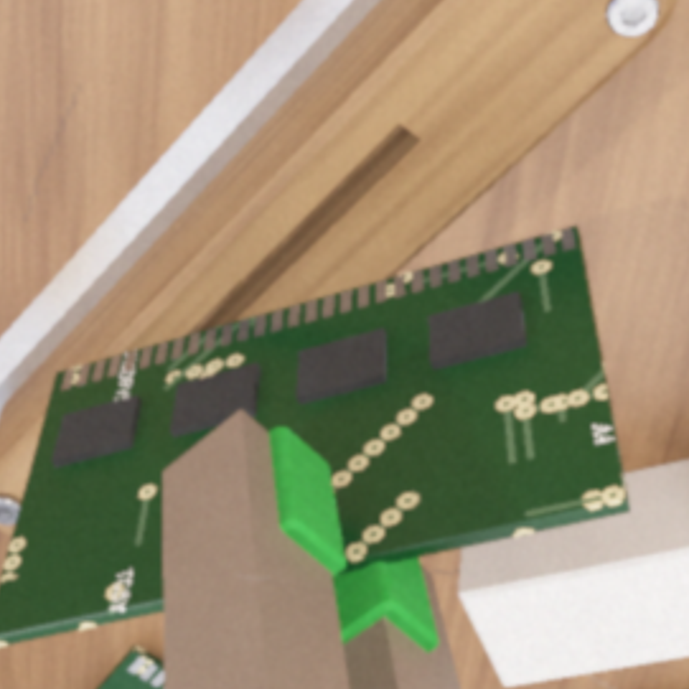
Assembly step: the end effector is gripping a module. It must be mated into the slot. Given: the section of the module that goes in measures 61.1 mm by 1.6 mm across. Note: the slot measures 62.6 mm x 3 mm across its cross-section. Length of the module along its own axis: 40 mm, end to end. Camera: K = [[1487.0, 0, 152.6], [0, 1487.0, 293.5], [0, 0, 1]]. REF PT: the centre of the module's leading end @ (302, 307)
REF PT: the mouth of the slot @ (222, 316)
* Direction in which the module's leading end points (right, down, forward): [0.12, -0.60, 0.79]
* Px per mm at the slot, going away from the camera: 7.0
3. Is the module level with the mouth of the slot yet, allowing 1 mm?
Yes
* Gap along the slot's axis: 0.2 mm
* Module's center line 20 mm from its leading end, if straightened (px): (293, 429)
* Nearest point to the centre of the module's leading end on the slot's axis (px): (222, 317)
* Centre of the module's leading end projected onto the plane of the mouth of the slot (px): (302, 306)
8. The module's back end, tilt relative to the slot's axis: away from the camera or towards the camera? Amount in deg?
0°
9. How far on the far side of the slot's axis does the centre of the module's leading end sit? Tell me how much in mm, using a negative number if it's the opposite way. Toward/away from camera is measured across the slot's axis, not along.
-2.6
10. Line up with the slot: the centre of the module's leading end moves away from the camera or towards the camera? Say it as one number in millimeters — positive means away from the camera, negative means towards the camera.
+2.6
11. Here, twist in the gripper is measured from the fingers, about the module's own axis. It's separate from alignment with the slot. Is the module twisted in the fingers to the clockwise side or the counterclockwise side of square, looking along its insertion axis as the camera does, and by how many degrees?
the clockwise side, 20 degrees
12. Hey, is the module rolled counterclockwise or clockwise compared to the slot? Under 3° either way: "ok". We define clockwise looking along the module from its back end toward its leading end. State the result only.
Clockwise
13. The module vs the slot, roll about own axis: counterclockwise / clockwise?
Clockwise
